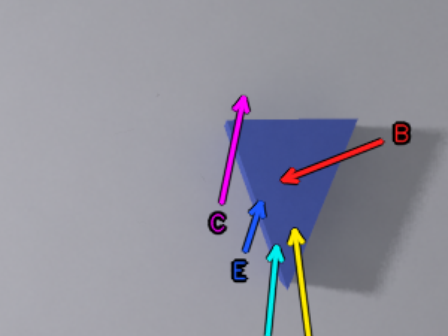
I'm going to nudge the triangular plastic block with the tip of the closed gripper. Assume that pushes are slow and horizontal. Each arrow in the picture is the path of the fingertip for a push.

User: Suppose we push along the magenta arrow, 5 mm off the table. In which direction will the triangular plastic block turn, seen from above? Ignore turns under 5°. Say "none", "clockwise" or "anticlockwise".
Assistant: clockwise

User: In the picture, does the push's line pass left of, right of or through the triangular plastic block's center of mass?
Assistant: Left of it

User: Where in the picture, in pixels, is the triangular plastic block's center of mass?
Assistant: [286, 178]

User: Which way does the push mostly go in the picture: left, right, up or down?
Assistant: up

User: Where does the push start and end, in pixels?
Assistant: From [221, 202] to [243, 98]
